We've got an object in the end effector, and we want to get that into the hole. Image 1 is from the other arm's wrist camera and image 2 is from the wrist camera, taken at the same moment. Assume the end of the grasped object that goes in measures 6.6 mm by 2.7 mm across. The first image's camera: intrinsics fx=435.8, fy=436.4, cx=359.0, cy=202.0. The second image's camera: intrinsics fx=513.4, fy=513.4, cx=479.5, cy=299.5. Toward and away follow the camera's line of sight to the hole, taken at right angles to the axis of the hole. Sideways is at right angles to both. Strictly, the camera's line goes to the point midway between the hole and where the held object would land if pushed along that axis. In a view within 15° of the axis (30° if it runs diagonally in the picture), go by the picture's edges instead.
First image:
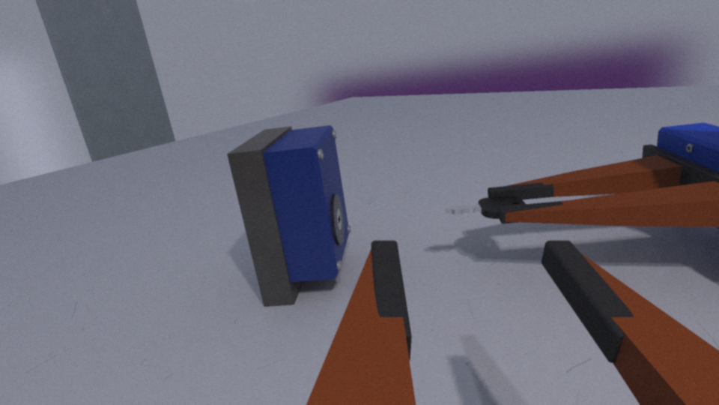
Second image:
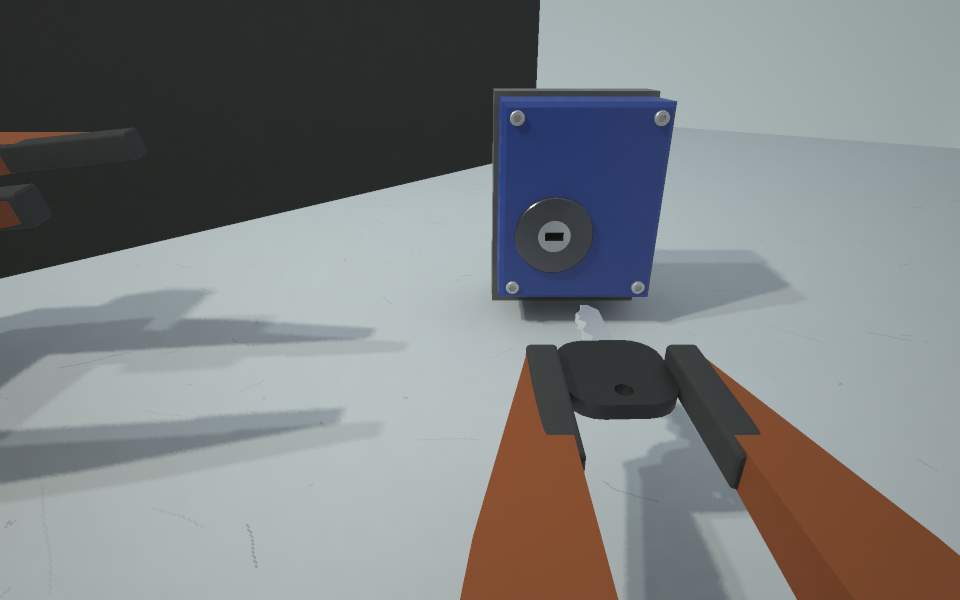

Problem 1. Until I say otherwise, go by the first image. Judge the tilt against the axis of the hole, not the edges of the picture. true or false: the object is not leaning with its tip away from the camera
true

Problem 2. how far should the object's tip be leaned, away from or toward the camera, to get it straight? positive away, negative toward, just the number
+3°

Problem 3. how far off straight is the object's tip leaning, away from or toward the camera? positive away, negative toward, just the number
-3°

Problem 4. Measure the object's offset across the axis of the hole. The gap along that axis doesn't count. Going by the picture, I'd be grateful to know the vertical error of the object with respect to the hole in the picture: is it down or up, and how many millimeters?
Down, 0.8 mm
